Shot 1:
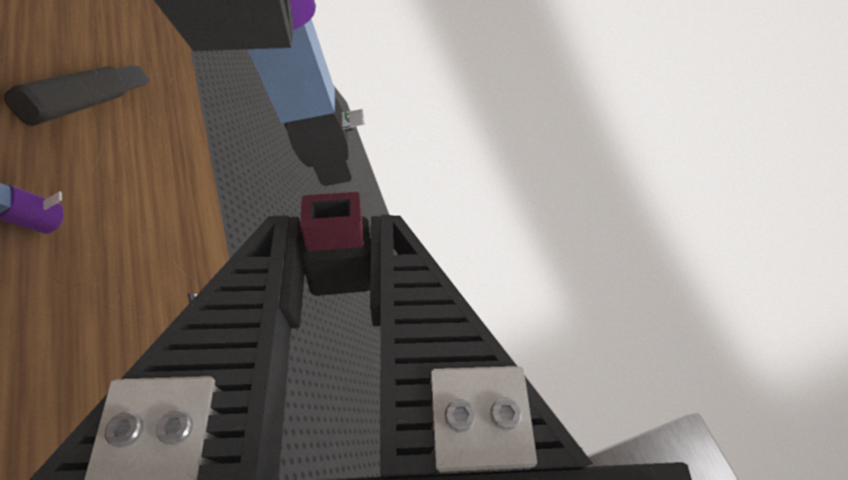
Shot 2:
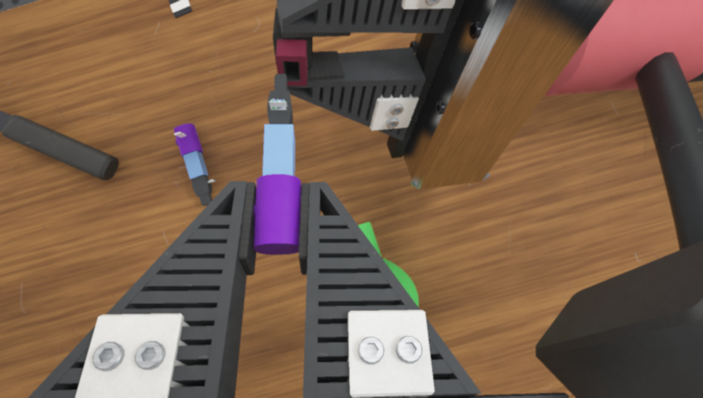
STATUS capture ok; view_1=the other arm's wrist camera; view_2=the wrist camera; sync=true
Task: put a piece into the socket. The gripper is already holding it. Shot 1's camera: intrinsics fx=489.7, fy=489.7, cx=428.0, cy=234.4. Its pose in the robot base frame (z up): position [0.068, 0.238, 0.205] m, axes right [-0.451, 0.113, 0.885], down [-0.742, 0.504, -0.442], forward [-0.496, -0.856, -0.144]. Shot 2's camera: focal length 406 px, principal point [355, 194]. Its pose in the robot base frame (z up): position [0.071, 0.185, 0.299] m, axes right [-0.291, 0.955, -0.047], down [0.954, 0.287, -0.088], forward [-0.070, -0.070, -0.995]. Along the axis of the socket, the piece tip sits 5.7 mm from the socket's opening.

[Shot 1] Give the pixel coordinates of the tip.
[337, 179]
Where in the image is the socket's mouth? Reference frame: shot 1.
[330, 208]
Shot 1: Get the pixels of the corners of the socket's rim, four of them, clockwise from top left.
[312, 202], [348, 200], [348, 214], [312, 217]
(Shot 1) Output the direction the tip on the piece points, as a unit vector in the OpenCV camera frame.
[0.13, 0.62, 0.77]
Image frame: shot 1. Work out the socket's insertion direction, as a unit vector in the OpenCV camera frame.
[-0.03, 0.66, 0.75]
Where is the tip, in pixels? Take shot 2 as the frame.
[281, 79]
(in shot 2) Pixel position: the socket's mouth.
[291, 71]
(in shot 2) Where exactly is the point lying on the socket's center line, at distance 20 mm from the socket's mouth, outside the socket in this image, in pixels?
[289, 119]
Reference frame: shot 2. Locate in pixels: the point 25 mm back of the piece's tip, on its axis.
[280, 152]
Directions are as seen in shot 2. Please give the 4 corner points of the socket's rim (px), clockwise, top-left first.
[284, 62], [298, 62], [299, 80], [285, 80]
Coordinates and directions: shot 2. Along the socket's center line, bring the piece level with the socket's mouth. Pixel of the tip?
[282, 66]
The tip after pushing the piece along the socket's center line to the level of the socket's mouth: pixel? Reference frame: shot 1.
[340, 198]
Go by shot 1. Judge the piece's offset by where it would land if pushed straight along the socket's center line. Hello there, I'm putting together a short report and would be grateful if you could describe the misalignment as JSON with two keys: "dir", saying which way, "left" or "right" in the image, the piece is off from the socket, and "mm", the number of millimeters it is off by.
{"dir": "right", "mm": 2}
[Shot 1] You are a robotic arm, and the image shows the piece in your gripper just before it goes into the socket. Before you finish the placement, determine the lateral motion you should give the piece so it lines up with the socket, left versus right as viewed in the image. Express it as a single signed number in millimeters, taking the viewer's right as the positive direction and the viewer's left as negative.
-2 mm
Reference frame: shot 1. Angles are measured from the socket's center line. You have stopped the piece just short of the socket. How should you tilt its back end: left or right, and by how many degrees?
Right, 10°
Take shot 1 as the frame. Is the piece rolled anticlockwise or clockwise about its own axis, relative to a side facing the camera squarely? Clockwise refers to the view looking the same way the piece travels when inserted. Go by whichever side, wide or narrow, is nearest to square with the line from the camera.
Clockwise
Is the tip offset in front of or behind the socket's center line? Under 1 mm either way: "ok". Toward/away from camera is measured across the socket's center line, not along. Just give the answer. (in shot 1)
Behind
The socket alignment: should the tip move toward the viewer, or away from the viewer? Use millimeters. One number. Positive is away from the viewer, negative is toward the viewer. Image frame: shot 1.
-3
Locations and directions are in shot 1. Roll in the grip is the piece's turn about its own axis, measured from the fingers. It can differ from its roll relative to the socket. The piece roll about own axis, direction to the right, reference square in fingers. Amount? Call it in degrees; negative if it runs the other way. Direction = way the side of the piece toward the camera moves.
0
